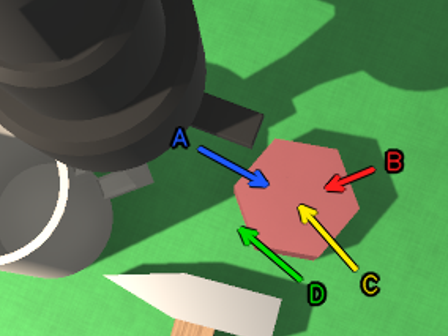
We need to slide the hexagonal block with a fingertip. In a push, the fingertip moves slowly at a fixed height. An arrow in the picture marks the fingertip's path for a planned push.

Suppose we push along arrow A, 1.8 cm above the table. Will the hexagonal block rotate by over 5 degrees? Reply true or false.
false
